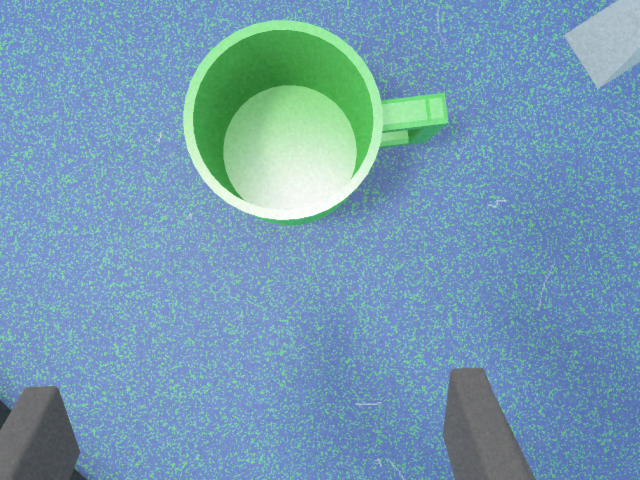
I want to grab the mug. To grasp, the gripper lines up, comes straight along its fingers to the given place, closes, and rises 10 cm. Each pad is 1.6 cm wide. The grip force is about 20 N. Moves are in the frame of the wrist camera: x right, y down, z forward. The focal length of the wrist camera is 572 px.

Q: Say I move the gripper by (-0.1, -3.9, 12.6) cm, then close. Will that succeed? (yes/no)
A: no

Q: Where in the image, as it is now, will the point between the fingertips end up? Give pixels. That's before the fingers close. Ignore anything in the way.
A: (290, 226)

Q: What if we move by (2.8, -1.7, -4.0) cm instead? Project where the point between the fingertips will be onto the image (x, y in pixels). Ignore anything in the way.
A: (452, 375)

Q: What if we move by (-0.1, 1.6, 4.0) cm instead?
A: (272, 426)
